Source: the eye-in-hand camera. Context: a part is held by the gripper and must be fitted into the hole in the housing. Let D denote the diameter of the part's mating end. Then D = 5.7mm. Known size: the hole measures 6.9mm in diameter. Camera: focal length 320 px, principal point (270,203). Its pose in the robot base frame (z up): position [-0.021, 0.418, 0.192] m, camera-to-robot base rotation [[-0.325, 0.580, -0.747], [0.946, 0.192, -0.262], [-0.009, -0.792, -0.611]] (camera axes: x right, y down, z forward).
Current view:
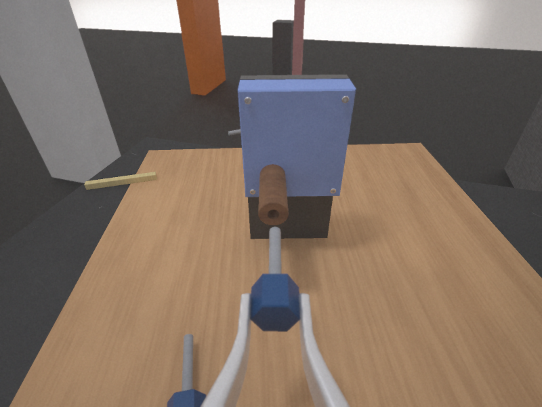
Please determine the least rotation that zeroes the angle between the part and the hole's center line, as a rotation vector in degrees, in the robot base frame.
[0, 0, 1]
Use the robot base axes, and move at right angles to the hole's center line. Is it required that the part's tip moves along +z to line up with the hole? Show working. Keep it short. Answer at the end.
Move right ≈ -0.7 mm, along [-0.33, 0.94, 0.02]
Move farther from the camera ≈ 3.9 mm, along [-0.01, 0.01, -1.00]
z: -0.7 × 0.02 + 3.9 × -1.0 = -3.9 mm
=> No
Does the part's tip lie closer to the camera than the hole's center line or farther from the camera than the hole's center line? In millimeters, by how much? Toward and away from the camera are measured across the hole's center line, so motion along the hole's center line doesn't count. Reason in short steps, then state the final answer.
Tip at (275,231), hole at (273,214)
Gap along the axis ≈ 18.0 mm
Pushed straight in, it lands at (274,209)
Its miss has a component of 5.4 px closer to the camera
Scale that way ≈ 1.39 px/mm
Offset = 5.4 / 1.39 = 3.9 mm
=> Closer, 3.9 mm
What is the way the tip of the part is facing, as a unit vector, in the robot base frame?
[-0.95, -0.32, 0.00]
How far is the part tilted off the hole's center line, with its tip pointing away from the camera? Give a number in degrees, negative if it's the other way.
0
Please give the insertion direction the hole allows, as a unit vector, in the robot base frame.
[-0.94, -0.33, 0.00]
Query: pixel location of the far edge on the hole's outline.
(273,219)
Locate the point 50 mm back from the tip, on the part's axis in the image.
(275,319)
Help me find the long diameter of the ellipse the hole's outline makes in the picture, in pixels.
12 px
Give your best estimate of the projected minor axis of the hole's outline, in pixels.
9 px
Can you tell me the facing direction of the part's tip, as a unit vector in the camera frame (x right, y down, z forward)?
[0.01, -0.61, 0.79]
